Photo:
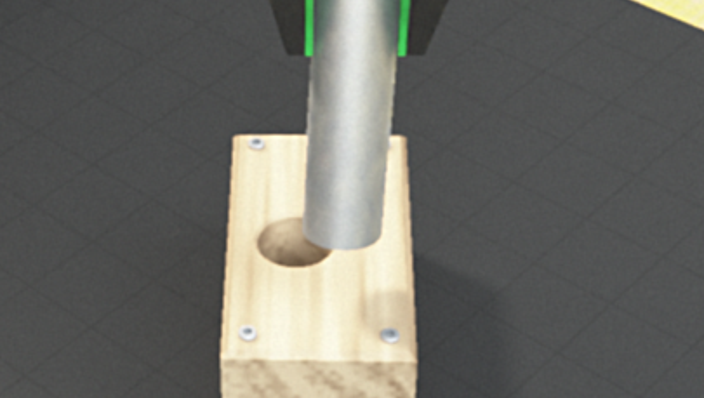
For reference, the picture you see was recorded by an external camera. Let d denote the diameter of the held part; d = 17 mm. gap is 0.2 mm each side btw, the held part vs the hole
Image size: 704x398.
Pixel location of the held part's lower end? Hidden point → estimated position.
(342, 230)

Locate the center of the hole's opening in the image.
(295, 240)

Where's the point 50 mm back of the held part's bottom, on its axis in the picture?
(356, 13)

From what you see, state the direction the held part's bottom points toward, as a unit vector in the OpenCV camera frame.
[0.01, 0.87, 0.50]

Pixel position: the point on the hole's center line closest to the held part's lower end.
(295, 181)

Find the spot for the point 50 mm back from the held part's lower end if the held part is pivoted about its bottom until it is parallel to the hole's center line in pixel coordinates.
(346, 37)

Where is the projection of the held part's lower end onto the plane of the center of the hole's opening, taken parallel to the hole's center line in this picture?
(340, 288)

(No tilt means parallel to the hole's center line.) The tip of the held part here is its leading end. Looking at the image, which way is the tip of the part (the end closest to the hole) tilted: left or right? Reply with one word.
left

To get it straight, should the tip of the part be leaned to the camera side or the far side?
Lean it 10.9° to the far side.

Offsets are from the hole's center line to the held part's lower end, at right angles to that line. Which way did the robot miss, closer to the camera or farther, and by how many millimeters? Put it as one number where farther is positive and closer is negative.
-15.9 mm

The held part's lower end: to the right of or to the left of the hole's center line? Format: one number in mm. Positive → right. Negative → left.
10.0

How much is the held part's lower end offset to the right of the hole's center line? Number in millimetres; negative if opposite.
10.0

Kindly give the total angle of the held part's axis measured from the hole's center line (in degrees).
11.2 degrees
